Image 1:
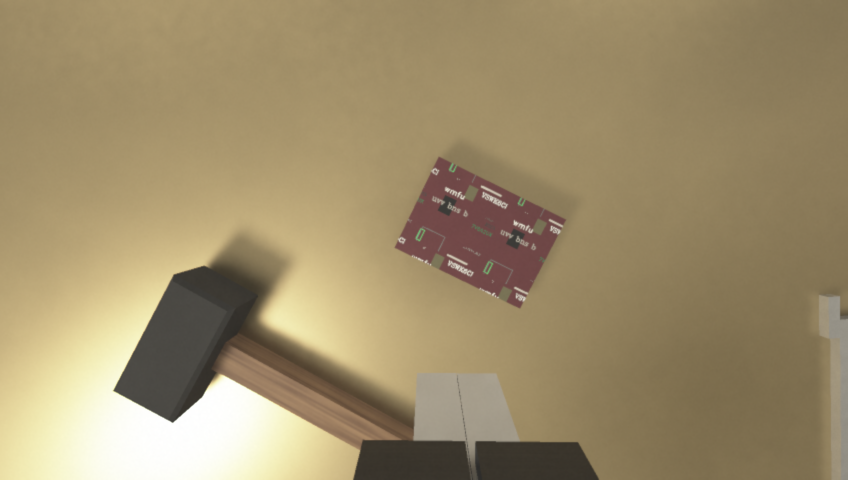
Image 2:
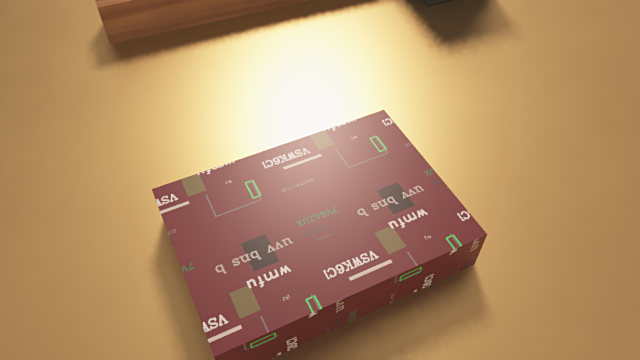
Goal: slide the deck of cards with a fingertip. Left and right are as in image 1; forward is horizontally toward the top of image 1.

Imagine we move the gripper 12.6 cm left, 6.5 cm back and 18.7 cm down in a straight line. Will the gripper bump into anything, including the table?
Yes
